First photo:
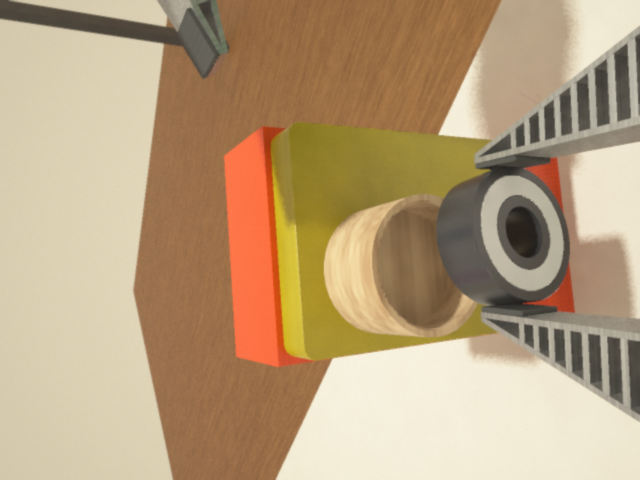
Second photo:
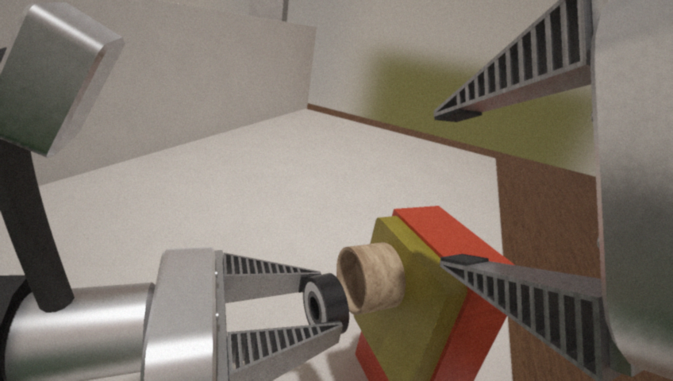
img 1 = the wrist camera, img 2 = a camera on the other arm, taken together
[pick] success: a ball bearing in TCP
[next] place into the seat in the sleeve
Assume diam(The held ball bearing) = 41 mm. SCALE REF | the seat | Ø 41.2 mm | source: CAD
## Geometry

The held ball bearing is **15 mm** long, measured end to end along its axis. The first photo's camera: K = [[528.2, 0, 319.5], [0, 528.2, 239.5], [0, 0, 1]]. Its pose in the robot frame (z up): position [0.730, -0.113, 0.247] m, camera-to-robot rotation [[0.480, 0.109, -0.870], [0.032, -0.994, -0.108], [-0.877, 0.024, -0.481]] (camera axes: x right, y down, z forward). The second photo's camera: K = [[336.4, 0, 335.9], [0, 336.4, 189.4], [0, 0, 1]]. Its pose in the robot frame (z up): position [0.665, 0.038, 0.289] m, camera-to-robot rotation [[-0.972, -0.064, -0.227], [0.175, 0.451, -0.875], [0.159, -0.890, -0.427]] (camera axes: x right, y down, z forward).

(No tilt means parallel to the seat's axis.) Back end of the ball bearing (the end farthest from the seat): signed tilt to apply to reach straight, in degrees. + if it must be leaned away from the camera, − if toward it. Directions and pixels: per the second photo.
3°

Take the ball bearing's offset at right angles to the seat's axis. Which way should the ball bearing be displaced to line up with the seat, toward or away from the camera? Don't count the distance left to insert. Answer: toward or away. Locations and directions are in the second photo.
toward

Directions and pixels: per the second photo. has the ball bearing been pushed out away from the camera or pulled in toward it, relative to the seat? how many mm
pushed out away from the camera, 5.0 mm

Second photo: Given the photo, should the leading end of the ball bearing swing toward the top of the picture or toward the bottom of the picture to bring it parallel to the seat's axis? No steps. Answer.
down

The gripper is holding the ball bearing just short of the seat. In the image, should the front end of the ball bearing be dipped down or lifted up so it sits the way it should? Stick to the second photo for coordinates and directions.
down
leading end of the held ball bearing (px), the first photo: (486, 241)
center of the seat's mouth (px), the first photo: (431, 264)
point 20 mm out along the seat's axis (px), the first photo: (476, 259)
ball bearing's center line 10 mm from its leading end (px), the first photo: (510, 235)
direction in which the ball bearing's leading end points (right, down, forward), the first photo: [-0.48, 0.19, 0.86]
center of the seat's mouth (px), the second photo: (350, 280)
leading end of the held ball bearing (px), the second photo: (334, 302)
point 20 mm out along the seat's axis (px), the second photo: (323, 284)
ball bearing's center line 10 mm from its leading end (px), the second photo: (321, 306)
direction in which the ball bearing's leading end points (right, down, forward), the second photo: [0.88, -0.08, 0.47]
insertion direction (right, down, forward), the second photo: [0.91, -0.04, 0.41]
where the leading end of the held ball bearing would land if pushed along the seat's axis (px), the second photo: (350, 299)
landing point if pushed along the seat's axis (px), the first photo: (458, 245)

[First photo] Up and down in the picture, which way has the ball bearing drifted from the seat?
Up

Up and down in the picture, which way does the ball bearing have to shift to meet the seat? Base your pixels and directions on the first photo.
Down
